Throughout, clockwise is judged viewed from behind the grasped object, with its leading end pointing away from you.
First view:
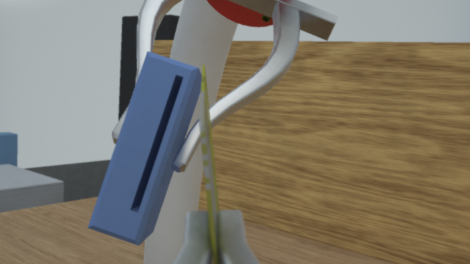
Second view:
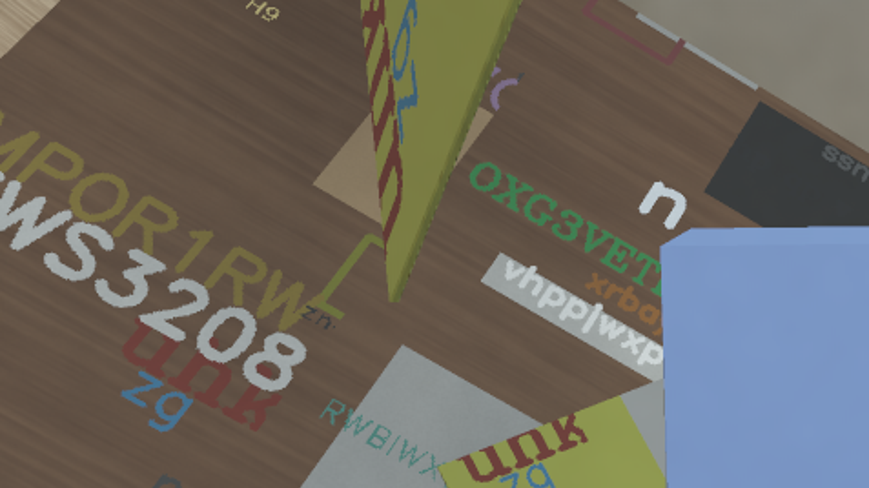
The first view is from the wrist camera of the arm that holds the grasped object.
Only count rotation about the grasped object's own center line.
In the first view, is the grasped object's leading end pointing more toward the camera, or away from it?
away
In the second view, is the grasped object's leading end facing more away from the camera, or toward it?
toward
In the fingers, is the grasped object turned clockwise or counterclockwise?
counterclockwise
